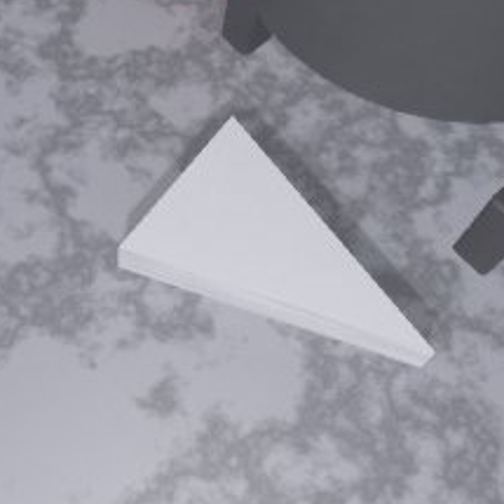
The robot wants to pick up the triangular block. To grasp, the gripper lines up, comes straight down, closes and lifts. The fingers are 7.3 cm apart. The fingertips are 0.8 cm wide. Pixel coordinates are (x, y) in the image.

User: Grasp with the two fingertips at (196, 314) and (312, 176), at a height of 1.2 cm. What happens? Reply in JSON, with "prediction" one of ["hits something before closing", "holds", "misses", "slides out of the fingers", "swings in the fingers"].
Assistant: {"prediction": "holds"}
